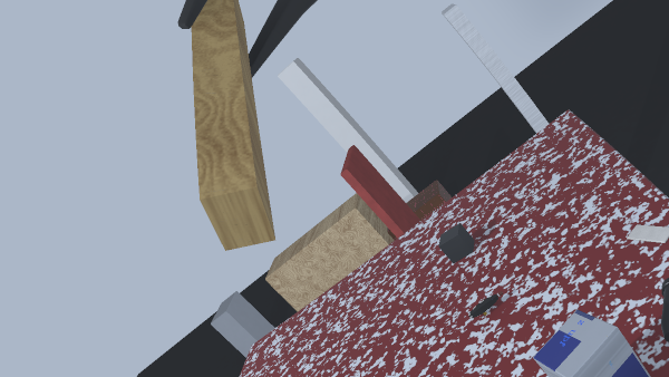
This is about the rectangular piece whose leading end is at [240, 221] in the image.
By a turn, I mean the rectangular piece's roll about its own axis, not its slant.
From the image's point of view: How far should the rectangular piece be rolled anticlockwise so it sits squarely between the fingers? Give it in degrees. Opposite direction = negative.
27
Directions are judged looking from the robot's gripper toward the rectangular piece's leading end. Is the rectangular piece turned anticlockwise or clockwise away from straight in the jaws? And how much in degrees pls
27° anticlockwise
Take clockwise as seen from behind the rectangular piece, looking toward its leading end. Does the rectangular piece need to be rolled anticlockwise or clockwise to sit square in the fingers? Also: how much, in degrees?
27° clockwise
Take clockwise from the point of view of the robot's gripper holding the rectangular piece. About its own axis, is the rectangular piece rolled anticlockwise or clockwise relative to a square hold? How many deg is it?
27° anticlockwise
